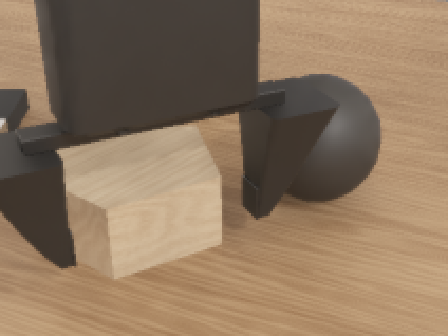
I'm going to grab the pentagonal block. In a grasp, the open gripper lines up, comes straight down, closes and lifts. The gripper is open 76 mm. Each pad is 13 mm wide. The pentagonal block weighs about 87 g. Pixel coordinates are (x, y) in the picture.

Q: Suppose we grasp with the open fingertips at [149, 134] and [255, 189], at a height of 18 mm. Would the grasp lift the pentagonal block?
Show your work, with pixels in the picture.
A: Way in: clear.
The fingers overlap it by 14 mm from their tips.
They meet a corner or a slope.
That's too steep for friction to hold.
Answer: No
